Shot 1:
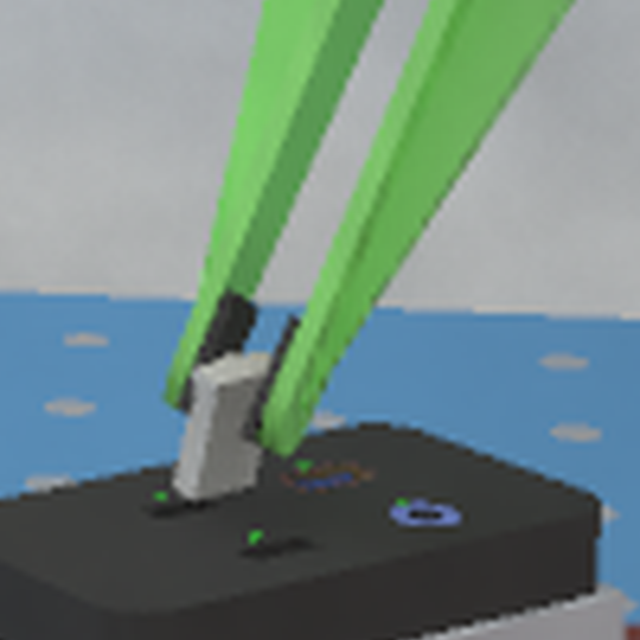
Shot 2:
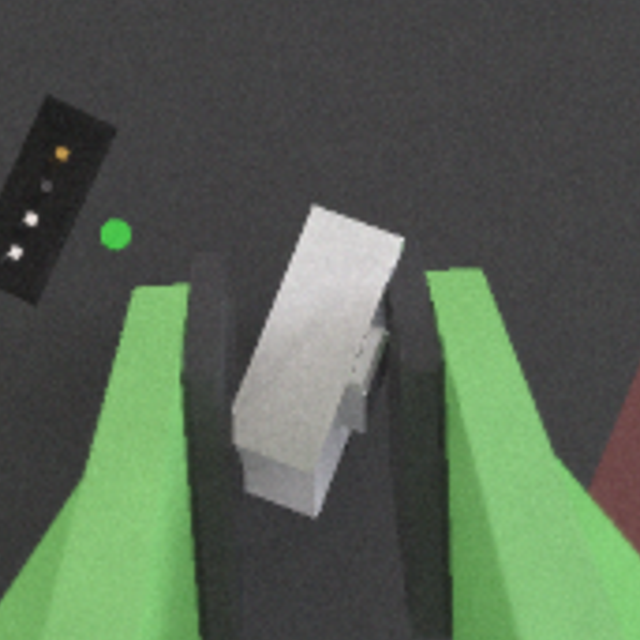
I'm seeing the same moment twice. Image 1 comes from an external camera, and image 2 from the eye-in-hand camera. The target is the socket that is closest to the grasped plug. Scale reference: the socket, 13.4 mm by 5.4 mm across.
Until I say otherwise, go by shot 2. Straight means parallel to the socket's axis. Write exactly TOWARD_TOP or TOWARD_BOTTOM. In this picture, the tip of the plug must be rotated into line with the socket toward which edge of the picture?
TOWARD_TOP

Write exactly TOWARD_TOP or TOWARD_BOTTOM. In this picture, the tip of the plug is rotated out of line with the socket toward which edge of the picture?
TOWARD_BOTTOM

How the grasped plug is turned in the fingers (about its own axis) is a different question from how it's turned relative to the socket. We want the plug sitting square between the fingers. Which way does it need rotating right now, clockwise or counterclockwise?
It needs rotating counterclockwise, by 24°.

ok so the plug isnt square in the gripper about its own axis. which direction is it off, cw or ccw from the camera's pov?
cw

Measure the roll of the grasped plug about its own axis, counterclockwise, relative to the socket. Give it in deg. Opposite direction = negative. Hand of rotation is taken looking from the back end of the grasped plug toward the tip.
2

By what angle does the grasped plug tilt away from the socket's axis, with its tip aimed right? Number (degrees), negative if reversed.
15

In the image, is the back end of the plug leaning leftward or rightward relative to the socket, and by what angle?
Leftward, 15°

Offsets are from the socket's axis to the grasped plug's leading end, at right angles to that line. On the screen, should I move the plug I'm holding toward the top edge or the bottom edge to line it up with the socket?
top

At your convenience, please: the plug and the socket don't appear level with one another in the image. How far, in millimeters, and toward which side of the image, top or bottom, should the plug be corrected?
Toward the top, 5 mm
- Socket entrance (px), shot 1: (183, 508)
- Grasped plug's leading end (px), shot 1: (213, 486)
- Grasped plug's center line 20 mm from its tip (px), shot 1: (236, 382)
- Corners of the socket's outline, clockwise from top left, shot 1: (139, 510), (204, 496), (226, 505), (161, 519)
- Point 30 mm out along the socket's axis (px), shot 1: (186, 329)
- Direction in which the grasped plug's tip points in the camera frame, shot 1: [-0.11, 0.89, 0.44]
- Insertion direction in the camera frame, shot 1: [0.01, 0.98, 0.19]
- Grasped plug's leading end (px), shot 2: (316, 414)
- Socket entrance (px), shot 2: (348, 348)
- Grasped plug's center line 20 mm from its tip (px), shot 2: (313, 348)
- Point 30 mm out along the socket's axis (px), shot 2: (491, 308)
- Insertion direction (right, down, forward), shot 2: [-0.18, 0.09, 0.98]
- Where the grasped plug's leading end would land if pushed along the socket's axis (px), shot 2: (305, 416)
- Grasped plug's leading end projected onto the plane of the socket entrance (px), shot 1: (212, 503)

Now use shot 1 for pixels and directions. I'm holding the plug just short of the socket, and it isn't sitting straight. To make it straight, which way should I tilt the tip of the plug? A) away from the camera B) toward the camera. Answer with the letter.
B

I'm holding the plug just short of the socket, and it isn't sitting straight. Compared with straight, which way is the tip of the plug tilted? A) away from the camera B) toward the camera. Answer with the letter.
A
